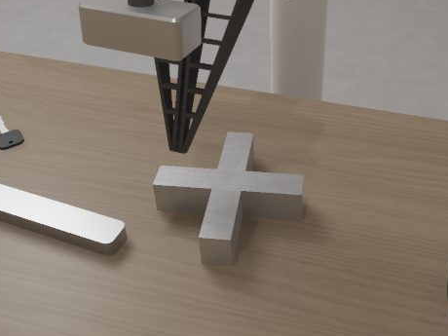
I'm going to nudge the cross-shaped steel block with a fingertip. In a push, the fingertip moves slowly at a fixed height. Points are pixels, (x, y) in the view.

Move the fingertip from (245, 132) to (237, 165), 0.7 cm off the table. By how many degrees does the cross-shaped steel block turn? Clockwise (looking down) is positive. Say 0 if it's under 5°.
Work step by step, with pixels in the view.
In the view, it goes mostly down.
The center of mass is at (229, 192). Projected to the push's height, it's at (230, 198).
The push's line passes through the center of mass.
Pushing down, through the center of mass, slides it with almost no turn.
Answer: 0
